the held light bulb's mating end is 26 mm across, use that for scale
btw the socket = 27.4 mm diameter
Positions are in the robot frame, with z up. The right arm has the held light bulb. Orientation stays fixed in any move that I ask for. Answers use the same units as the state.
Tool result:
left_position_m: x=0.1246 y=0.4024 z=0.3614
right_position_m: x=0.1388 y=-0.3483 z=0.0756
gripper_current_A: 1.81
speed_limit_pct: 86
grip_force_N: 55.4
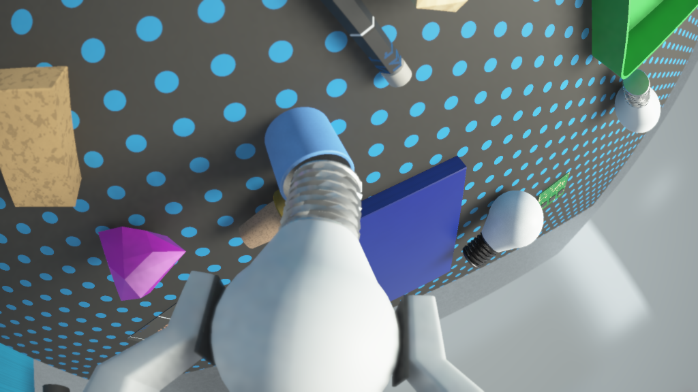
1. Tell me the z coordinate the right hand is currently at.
0.0756
